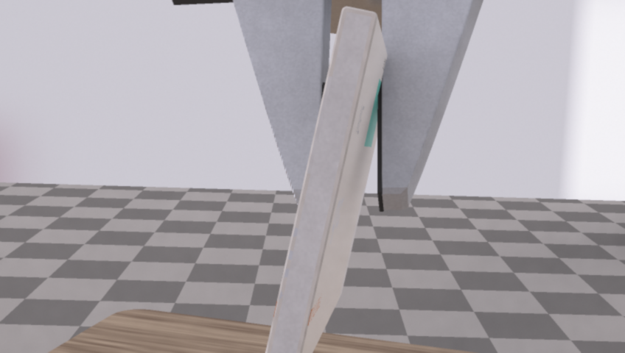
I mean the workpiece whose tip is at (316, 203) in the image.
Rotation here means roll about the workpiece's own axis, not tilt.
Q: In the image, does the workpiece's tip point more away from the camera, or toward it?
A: Toward

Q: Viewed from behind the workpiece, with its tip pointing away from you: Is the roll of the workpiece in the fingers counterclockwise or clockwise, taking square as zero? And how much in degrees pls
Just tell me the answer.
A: 14° counterclockwise

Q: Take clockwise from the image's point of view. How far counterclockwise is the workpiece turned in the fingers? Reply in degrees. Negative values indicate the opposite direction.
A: -14
